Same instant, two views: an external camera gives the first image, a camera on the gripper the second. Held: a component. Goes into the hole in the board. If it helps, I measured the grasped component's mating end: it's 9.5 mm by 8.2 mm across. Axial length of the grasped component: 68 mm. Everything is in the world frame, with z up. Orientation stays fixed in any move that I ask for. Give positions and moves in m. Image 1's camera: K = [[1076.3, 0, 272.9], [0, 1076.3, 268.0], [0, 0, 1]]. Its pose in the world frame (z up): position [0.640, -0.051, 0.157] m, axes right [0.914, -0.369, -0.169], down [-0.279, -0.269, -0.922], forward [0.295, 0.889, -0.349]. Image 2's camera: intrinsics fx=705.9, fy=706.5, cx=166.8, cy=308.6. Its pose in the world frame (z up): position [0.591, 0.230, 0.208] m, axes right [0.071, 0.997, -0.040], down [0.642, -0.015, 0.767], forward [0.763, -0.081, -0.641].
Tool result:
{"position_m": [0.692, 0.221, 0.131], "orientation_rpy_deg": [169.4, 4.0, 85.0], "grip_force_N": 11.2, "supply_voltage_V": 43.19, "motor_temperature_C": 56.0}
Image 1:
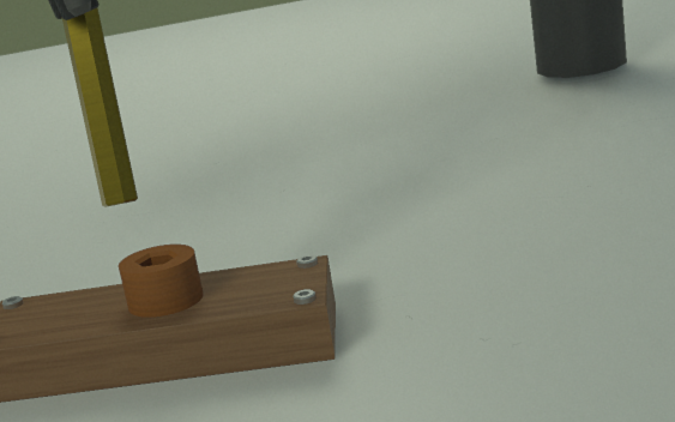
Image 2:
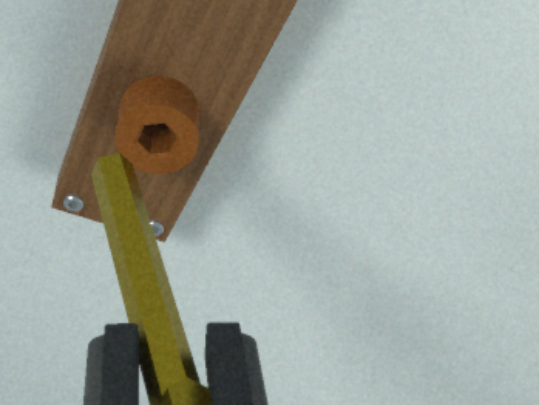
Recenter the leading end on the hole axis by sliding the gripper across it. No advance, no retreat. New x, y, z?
[0.700, 0.230, 0.131]
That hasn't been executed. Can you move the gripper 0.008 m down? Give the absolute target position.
[0.692, 0.221, 0.123]
